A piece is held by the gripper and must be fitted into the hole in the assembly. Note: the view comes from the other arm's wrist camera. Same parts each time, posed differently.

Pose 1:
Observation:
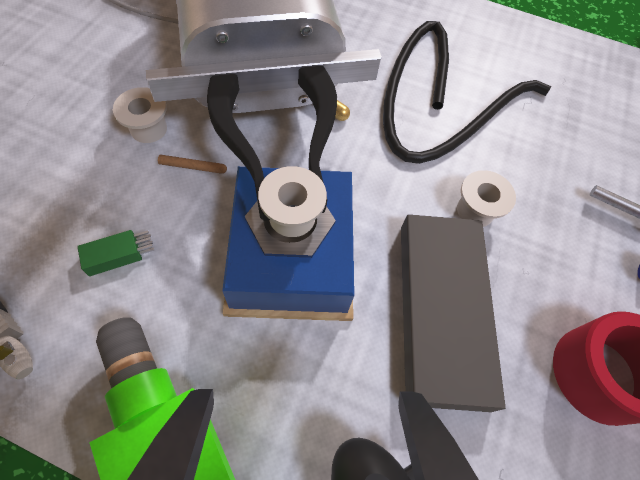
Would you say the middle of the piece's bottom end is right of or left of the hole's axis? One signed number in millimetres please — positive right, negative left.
1

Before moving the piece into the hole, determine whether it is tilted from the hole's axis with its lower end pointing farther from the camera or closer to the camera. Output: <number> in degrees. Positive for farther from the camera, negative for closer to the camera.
0

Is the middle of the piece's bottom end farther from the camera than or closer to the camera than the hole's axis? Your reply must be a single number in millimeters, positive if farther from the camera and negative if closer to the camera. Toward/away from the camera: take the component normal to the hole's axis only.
0

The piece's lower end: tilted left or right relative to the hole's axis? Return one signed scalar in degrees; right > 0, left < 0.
0

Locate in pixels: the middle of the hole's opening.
(290, 218)

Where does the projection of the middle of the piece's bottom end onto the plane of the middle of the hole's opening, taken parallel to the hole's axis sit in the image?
(292, 218)

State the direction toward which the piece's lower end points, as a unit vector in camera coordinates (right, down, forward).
[-0.06, 0.46, 0.89]

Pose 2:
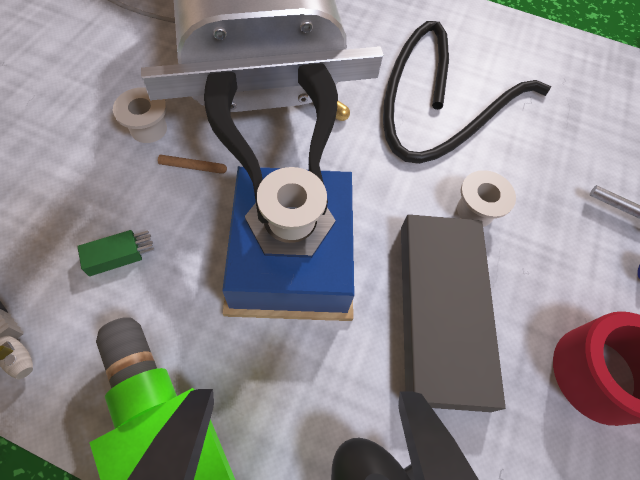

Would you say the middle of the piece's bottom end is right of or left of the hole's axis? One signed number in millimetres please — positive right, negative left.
1

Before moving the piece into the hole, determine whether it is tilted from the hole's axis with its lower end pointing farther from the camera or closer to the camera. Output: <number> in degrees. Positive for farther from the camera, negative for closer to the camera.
0

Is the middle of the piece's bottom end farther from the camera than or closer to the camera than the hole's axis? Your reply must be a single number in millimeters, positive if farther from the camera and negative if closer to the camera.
-3

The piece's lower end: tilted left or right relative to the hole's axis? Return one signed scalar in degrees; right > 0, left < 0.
0

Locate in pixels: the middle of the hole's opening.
(290, 218)

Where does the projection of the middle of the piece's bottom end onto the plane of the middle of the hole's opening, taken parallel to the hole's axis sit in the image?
(291, 225)

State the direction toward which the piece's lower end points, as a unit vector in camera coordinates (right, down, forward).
[-0.05, 0.46, 0.88]

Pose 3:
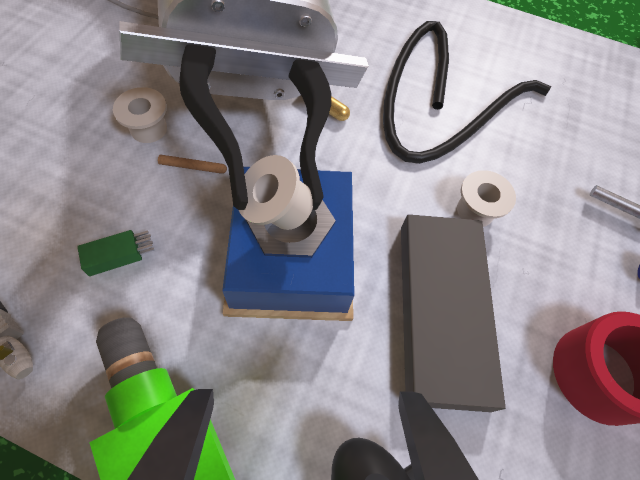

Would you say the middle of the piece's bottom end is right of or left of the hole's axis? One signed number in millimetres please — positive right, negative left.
1

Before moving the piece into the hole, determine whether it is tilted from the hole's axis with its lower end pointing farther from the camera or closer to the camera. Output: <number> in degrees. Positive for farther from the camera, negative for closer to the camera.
5

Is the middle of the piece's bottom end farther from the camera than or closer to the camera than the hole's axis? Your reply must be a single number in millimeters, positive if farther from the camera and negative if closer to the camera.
-3

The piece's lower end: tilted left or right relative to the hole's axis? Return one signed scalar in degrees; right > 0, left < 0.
33

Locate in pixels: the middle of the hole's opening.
(290, 218)

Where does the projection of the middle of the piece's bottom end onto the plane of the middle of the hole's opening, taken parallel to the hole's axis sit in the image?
(291, 225)

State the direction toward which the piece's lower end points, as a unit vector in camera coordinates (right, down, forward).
[0.50, 0.32, 0.80]

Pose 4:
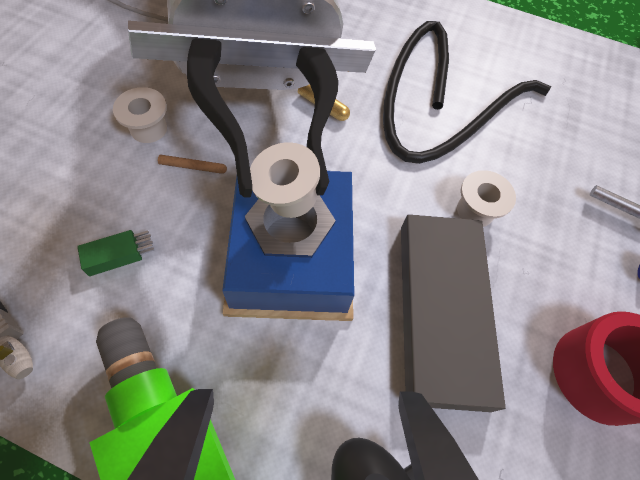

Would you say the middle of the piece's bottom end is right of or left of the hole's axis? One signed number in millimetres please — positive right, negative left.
1

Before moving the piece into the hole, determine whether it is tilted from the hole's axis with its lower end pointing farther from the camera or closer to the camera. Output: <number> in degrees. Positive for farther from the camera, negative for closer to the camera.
2

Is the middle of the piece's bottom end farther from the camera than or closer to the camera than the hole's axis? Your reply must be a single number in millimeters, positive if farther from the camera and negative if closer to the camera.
2

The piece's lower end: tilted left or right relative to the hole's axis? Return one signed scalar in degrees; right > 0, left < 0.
12

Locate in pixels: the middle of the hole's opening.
(290, 218)

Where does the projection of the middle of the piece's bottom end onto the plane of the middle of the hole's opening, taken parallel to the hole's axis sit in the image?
(292, 213)

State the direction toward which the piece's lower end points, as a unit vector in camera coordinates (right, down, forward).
[0.15, 0.43, 0.89]

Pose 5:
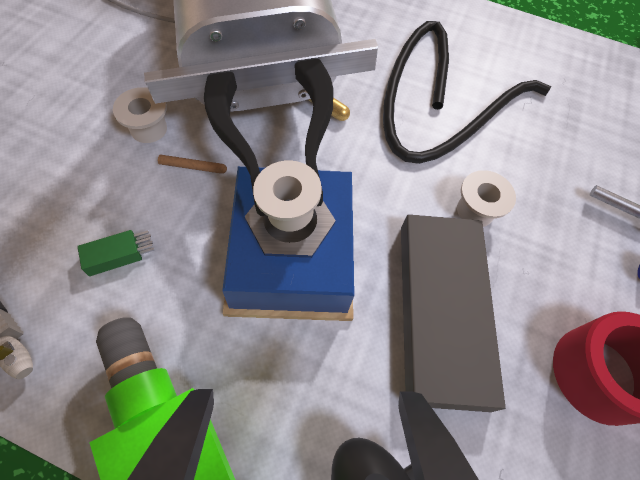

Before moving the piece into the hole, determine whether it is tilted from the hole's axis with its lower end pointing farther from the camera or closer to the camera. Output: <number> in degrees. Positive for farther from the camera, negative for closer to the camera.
0

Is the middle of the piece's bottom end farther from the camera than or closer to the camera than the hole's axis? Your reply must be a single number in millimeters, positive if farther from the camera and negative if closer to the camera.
2

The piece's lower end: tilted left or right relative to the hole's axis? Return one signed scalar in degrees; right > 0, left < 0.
4

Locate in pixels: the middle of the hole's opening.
(290, 218)

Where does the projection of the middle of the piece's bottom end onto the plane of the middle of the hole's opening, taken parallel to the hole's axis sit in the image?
(290, 214)

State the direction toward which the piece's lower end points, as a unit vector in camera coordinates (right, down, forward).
[0.02, 0.46, 0.89]
